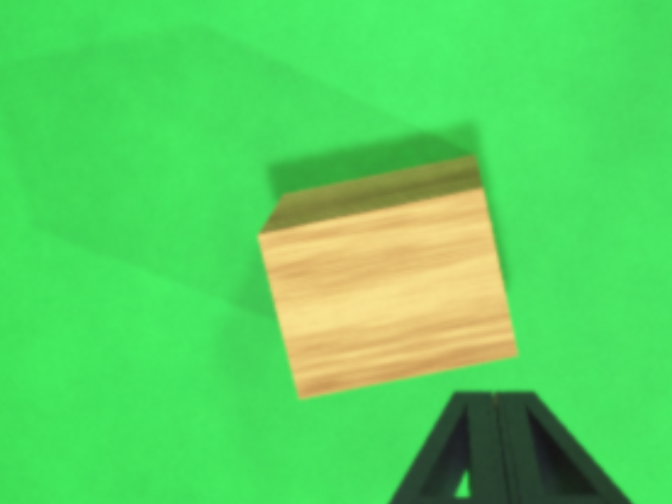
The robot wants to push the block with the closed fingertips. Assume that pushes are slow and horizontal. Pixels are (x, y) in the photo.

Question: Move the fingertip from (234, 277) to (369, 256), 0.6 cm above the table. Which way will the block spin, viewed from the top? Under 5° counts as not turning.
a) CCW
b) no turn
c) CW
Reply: b
